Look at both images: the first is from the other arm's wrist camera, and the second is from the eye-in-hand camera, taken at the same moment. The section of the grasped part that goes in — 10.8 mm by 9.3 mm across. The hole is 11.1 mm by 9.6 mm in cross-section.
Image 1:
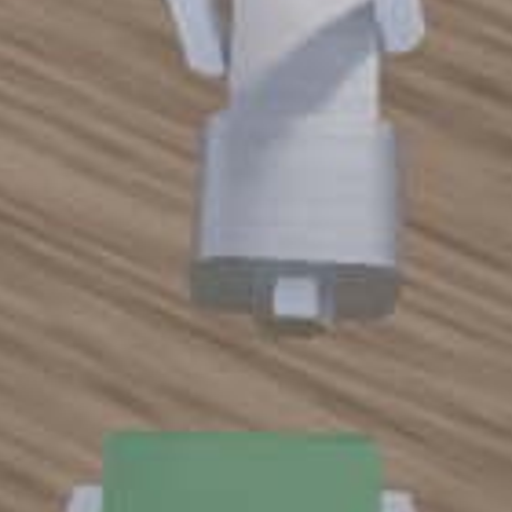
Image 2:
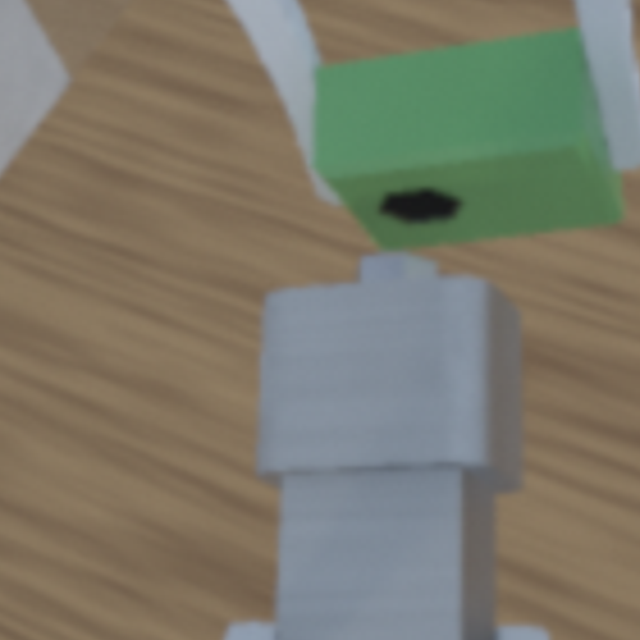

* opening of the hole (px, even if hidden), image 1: (293, 445)
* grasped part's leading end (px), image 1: (292, 328)
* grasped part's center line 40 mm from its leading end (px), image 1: (301, 68)
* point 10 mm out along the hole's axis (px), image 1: (293, 373)
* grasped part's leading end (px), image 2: (395, 265)
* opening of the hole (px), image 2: (420, 206)
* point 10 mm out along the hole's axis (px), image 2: (420, 276)
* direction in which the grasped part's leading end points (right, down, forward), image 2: [0.01, -0.93, 0.36]
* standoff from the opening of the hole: 13.5 mm
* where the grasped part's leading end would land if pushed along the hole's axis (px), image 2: (396, 165)
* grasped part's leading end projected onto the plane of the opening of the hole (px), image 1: (292, 431)
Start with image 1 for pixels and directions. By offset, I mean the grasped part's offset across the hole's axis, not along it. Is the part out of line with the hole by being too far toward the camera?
Yes
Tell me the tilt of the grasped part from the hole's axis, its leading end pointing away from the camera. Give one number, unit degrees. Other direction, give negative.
-5
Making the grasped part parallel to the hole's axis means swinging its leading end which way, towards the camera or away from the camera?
away
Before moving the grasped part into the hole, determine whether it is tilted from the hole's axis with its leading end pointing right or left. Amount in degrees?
left, 2°
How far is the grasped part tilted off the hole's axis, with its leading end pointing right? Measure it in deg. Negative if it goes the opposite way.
-2
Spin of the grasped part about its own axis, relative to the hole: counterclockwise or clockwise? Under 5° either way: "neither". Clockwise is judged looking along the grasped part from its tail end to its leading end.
neither
